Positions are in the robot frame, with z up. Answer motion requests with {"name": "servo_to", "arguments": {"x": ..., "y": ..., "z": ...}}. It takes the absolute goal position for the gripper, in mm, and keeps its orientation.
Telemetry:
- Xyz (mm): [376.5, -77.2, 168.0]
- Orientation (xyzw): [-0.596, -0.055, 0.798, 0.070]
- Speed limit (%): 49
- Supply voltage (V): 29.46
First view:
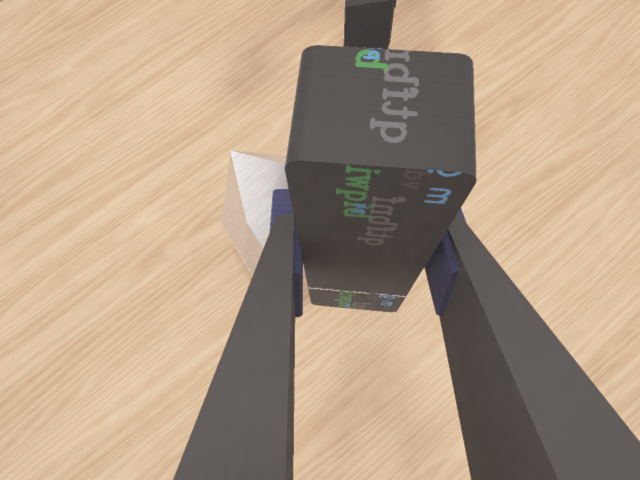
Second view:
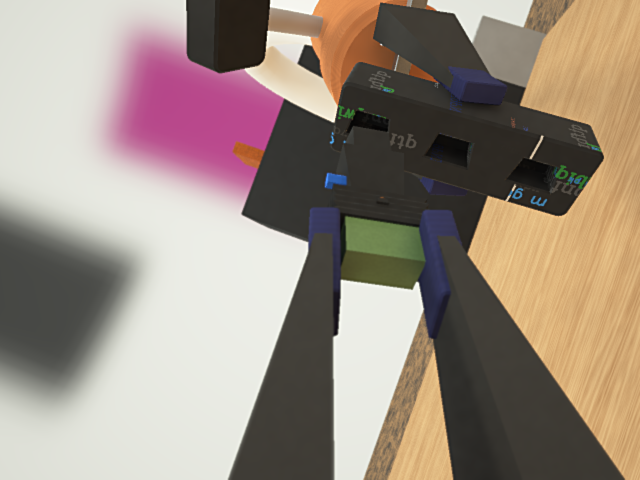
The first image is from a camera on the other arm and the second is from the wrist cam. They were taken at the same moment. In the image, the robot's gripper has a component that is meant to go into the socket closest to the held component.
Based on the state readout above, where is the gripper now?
[376.5, -77.2, 168.0]

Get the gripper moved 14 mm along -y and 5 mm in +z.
{"name": "servo_to", "arguments": {"x": 376.5, "y": -91.2, "z": 173.0}}

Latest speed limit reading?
49%
